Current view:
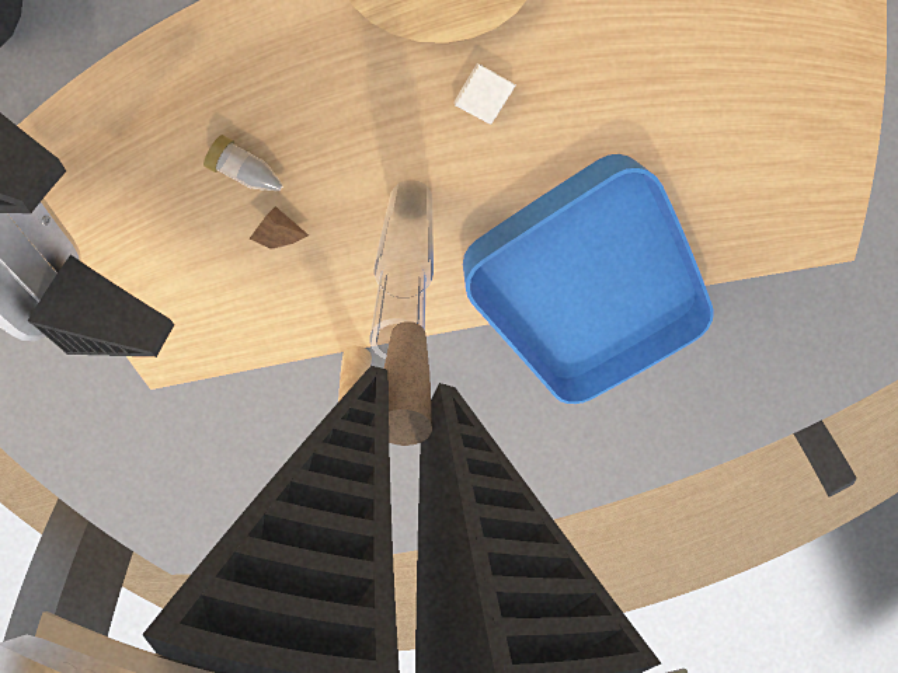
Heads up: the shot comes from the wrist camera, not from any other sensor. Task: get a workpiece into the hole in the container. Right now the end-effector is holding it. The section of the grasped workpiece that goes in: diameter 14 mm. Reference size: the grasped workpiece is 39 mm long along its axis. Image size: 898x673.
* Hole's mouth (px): (397, 341)
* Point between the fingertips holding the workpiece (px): (405, 395)
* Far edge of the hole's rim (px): (396, 357)
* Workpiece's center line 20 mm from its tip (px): (406, 377)
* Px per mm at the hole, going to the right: 2.9
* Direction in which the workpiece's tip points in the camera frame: [-0.02, -0.64, 0.77]
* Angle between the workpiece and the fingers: 3.5 degrees
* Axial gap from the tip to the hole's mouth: 4.3 mm
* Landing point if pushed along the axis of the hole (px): (409, 327)
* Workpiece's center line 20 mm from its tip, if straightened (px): (406, 377)

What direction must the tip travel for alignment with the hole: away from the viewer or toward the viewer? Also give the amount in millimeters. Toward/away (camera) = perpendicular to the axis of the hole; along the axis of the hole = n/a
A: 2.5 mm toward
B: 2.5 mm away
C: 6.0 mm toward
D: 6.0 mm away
D

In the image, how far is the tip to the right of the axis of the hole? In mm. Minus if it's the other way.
+3.6

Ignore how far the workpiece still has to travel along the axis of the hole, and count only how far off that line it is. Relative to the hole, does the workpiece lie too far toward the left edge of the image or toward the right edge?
It lies too far toward the right edge.
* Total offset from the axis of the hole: 7.1 mm
